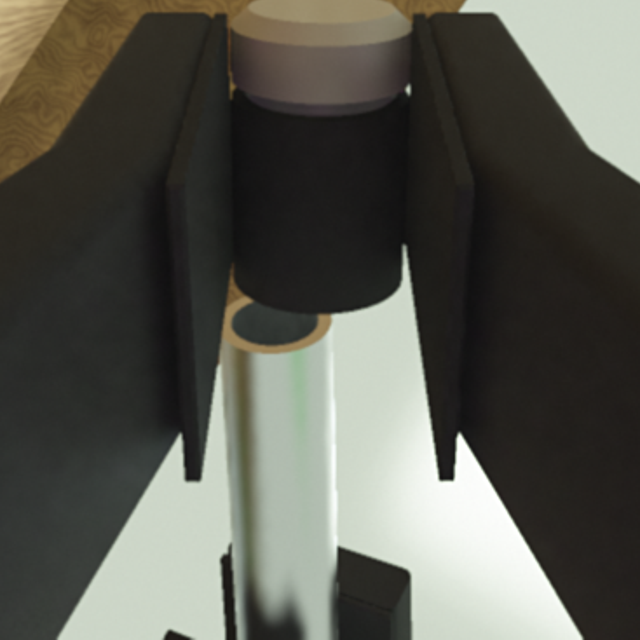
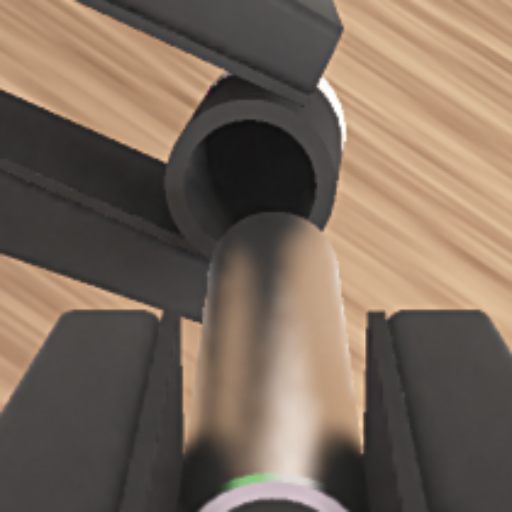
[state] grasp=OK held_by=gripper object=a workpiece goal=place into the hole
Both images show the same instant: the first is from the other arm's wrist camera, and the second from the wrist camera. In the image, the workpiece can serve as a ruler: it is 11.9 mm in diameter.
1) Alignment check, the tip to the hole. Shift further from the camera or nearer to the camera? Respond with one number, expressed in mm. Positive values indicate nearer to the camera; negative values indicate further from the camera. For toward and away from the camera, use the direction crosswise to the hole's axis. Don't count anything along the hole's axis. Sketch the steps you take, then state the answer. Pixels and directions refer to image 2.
Image 2: tip at (273, 274), hole at (249, 186)
Image 1: tip at (274, 320), hole at (317, 274)
Let g be the gap along the axis, d the offset away from image 2's camera, and s the offset to the right in image 2
s ≈ 4.6 mm
In image 2 it looks 6.7 mm out along the axis: 0.26 g + 0.96 d - 0.06 s = 6.7
In image 1 it looks 4.9 mm out along the axis: 0.9 g - 0.06 d - 0.44 s = 4.9
Solving: g = 8.0 mm, d = 5.1 mm
So: 5.1

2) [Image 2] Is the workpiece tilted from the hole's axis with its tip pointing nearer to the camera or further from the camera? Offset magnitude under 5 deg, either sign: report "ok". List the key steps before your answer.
Tip at (273, 274)
30 mm back along its center line: (273, 396)
If it were straight, that would be at (242, 396)
The difference has a component of 9.1 px nearer to the camera
At about 12.55 px/mm, that's 9.1 / 12.55 = 0.7 mm
Its back end leans asin(0.7 / 30) = 1° that way, so its tip points further from the camera
So: ok

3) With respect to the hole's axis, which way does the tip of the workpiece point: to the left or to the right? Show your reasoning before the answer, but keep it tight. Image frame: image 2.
Tip at (273, 274)
30 mm back along its center line: (273, 396)
If it were straight, that would be at (242, 396)
The difference has a component of 30.0 px to the right
At about 13.56 px/mm, that's 30.0 / 13.56 = 2.2 mm
Its back end leans asin(2.2 / 30) = 4° that way, so its tip points to the left
So: Left
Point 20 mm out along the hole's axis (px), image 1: (315, 451)
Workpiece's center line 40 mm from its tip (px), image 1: (286, 614)
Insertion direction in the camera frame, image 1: [0.01, -0.96, -0.29]
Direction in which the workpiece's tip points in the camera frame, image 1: [-0.02, -0.93, -0.36]
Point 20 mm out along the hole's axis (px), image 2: (227, 245)
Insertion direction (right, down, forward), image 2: [0.10, -0.42, 0.90]
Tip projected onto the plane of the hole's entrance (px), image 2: (280, 250)
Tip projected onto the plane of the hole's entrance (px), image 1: (275, 250)
